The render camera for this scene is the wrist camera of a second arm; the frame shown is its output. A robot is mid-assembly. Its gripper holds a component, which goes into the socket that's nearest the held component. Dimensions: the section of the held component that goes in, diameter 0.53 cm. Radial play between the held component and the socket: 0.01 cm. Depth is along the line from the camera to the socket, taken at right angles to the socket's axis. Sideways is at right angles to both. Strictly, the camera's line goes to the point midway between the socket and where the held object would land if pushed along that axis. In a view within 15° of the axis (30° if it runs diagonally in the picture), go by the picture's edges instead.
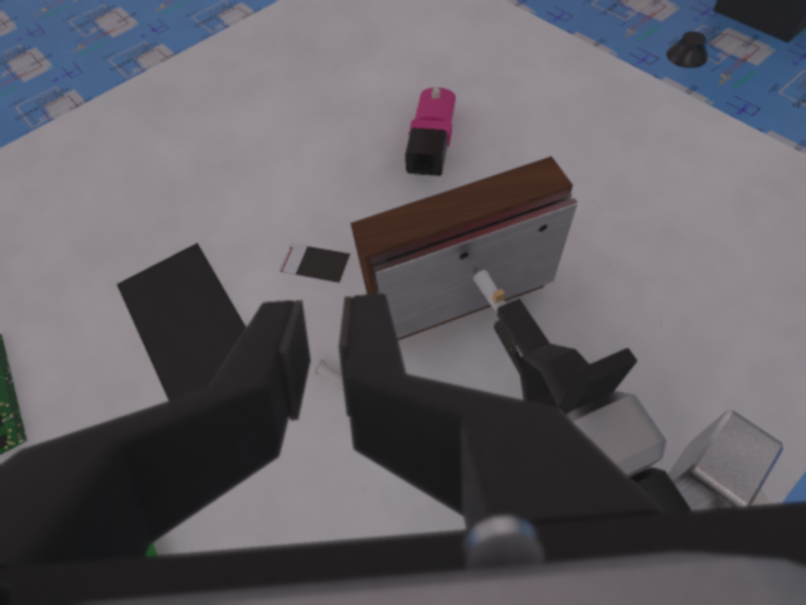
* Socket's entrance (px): [463, 256]
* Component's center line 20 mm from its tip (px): [493, 297]
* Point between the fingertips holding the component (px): [506, 313]
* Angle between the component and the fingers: 1°
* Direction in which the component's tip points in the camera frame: [-0.41, -0.77, 0.49]
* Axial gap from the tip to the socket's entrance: 3.6 mm
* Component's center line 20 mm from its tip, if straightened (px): [491, 297]
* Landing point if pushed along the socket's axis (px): [471, 261]

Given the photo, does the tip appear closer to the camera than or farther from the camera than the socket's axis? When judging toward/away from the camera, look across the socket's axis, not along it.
Farther

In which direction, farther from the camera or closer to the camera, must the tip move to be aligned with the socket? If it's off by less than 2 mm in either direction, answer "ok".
Closer

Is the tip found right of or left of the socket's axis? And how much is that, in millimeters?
Right, 2.1 mm

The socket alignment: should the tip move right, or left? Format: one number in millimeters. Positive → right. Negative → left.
-2.1

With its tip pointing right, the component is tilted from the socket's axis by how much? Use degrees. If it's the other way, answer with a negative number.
-3

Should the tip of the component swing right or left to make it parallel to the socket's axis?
Right
